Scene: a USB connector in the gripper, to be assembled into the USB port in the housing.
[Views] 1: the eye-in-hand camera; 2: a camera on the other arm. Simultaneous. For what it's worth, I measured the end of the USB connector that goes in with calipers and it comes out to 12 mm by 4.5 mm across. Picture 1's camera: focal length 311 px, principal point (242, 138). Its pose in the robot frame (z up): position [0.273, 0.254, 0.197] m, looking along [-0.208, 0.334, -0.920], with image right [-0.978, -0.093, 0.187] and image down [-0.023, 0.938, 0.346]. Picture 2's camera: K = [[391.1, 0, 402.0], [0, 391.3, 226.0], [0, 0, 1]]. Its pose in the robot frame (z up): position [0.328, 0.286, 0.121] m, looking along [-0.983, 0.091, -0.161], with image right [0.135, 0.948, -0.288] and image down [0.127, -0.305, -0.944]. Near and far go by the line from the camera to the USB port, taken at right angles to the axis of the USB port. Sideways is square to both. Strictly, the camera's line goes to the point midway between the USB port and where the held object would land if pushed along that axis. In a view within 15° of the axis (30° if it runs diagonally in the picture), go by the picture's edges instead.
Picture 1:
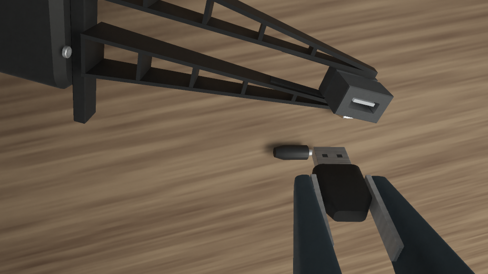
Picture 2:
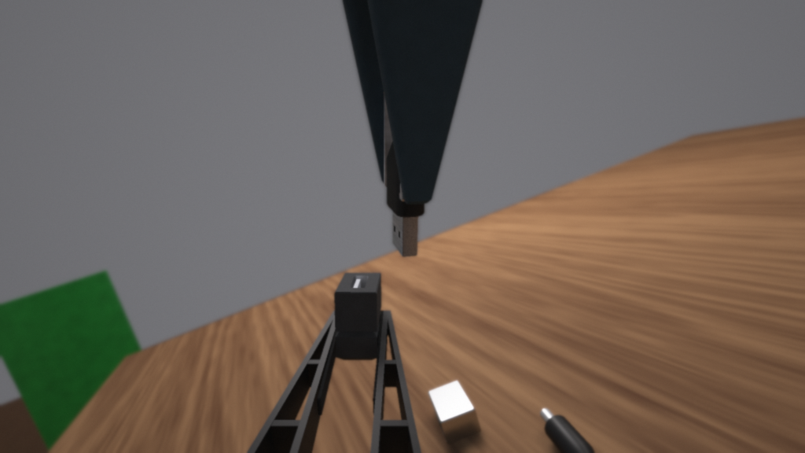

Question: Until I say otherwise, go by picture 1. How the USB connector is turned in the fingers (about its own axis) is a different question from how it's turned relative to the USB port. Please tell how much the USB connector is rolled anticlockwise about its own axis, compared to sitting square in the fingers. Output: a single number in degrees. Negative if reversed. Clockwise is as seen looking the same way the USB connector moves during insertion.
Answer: 0
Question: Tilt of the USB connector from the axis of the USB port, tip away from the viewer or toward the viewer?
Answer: Away
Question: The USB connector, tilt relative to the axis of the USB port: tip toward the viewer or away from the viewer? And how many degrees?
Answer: Away, 5 degrees
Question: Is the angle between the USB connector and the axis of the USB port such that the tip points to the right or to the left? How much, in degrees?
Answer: Right, 4 degrees
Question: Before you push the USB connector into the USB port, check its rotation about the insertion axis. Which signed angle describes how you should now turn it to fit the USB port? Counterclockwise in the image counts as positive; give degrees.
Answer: -17°
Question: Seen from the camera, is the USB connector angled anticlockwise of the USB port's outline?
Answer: Yes
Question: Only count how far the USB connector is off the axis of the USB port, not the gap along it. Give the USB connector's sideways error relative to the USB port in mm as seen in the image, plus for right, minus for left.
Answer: -21 mm
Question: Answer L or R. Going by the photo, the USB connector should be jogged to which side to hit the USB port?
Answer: R
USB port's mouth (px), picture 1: (363, 105)
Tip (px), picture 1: (327, 151)
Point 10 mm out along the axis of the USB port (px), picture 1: (374, 119)
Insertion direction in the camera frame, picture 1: [-0.09, -0.60, 0.80]
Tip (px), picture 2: (404, 249)
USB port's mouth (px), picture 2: (359, 281)
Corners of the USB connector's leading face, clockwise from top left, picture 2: (391, 243), (405, 242), (417, 256), (402, 257)
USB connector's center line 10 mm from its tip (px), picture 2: (404, 216)
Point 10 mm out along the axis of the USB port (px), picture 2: (358, 252)
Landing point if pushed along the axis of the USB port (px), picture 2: (404, 297)
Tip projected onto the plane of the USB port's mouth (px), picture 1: (317, 129)
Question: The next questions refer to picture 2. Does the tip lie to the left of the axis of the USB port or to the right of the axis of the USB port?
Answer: Right
